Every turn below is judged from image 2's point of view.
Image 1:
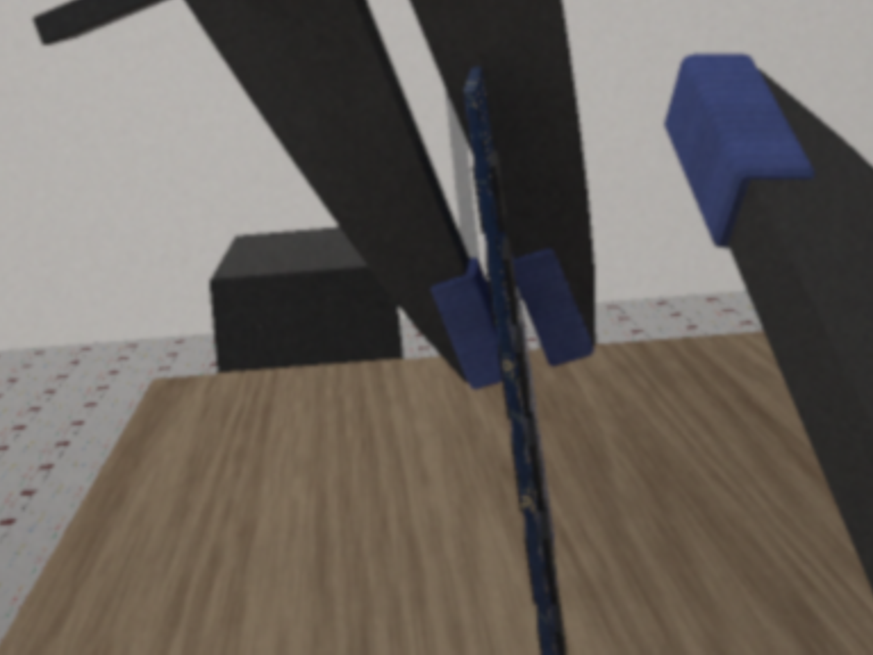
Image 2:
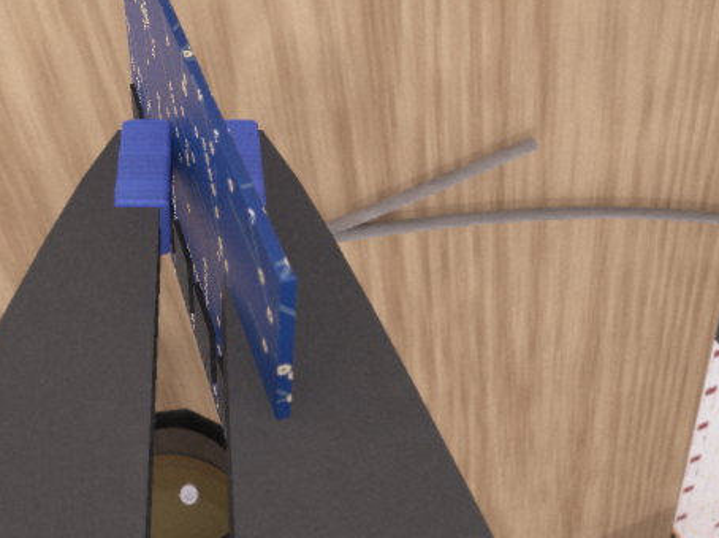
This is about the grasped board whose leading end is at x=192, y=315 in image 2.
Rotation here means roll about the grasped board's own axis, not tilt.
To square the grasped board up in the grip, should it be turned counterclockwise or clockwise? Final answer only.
clockwise
